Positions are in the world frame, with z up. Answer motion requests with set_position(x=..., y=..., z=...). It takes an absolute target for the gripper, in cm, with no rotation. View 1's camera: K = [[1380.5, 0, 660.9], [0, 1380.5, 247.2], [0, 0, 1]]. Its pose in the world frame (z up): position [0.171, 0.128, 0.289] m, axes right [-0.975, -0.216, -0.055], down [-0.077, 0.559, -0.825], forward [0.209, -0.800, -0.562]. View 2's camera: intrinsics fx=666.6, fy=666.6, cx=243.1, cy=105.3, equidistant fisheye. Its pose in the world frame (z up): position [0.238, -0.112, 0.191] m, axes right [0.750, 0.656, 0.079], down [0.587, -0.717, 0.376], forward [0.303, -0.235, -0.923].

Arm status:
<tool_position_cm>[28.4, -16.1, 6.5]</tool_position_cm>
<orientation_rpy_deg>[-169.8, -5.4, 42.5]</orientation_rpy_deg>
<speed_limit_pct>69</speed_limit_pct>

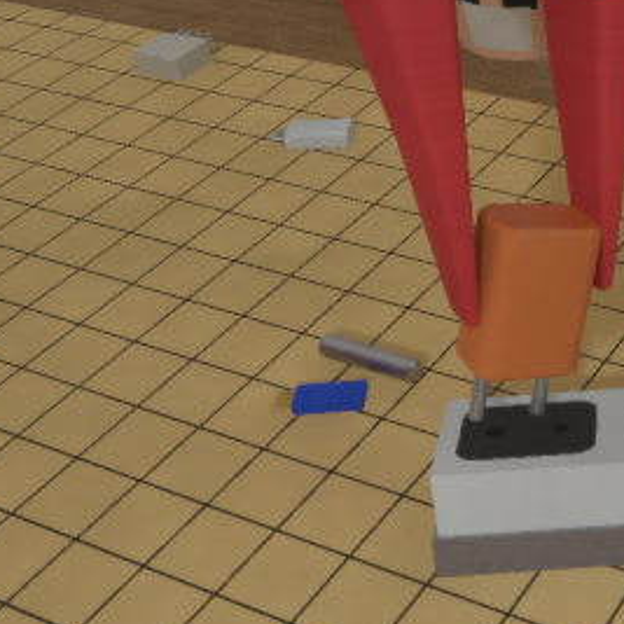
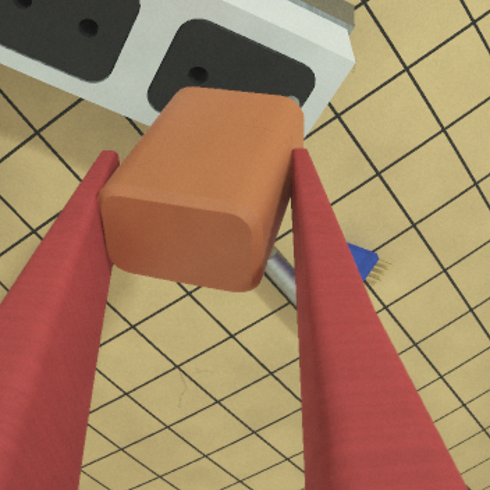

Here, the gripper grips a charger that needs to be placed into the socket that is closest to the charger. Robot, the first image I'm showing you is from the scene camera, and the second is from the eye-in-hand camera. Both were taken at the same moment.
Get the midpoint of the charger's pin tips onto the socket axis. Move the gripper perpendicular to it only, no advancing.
set_position(x=28.0, y=-16.7, z=6.4)
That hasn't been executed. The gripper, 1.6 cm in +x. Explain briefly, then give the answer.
Now at [28.4, -16.1, 6.5]
Move by [1.6, 0.0, 0.0]
x: 28.4 + 1.6 = 30.0
y: -16.1 + 0.0 = -16.1
z: 6.5 + 0.0 = 6.5
Answer: set_position(x=30.0, y=-16.1, z=6.5)
